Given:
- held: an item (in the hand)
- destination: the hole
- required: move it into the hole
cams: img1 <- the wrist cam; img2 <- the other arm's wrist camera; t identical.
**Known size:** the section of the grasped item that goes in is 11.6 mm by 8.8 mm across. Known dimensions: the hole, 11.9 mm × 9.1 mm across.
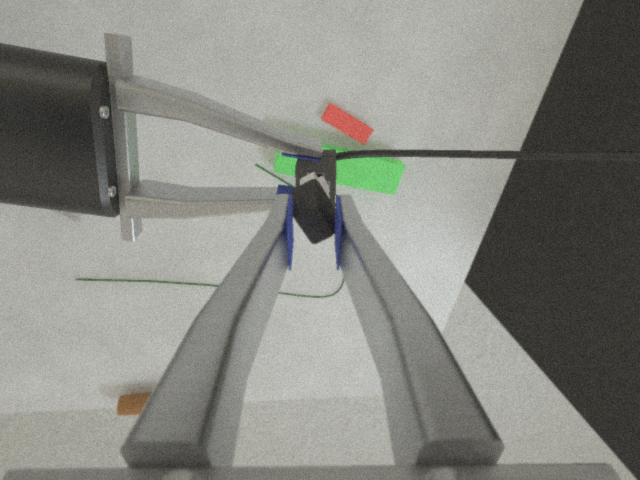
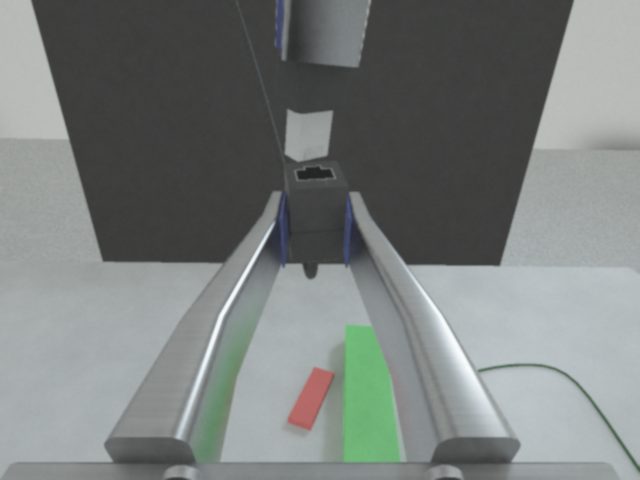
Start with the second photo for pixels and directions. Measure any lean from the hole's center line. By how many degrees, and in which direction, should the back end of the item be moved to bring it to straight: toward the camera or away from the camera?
3.0°, toward the camera
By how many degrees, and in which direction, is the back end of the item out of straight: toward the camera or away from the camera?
3.0°, away from the camera
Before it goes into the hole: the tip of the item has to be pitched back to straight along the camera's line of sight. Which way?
Away from the lens
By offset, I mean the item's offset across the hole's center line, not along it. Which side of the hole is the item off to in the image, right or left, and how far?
Left, 2.8 mm
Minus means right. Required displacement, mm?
-2.8 mm
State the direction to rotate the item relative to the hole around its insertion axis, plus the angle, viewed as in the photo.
clockwise, 30.1°
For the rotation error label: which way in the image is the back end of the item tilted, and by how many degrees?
Right, 5.0°
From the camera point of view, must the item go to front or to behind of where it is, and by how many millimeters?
To behind, 0.8 mm
